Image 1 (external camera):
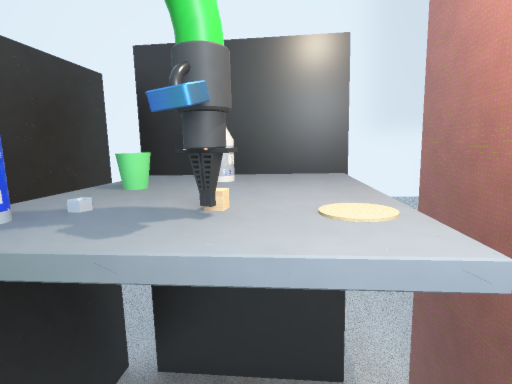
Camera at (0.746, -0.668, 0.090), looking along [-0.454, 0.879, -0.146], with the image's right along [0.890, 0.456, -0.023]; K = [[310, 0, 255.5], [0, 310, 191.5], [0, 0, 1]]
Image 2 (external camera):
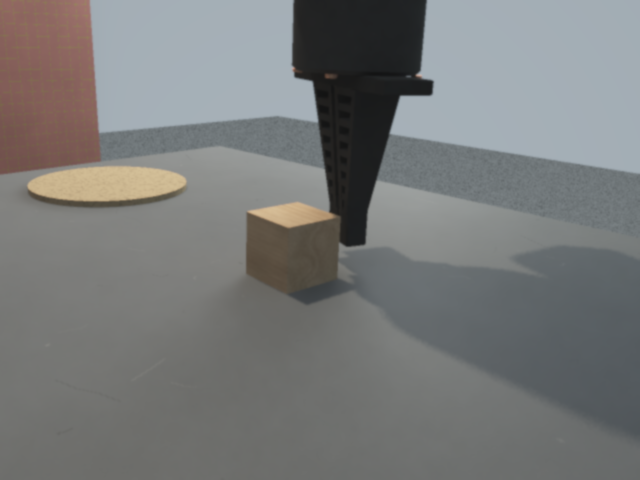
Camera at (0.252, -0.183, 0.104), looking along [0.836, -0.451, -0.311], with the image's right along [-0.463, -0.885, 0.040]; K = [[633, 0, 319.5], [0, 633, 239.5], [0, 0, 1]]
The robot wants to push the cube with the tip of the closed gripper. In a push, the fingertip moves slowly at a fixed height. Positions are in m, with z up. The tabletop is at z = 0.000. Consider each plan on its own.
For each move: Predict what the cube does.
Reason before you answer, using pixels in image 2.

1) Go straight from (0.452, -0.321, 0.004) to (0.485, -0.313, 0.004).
Center of mass: (292, 245)
Path: (382, 289) to (327, 266)
Looking along the push, its line passes 0.013 m right of the center of mass.
Pushing on the right turns it counterclockwise.
Answer: It slides, and turns counterclockwise by about 35° (seen from above).

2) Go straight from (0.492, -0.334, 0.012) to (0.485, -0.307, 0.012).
Center of mass: (292, 245)
Path: (360, 239) to (316, 250)
Looking along the push, its line passes 0.007 m left of the center of mass.
Pushing on the left turns it clockwise.
Answer: It slides, and turns clockwise by about 15° (seen from above).
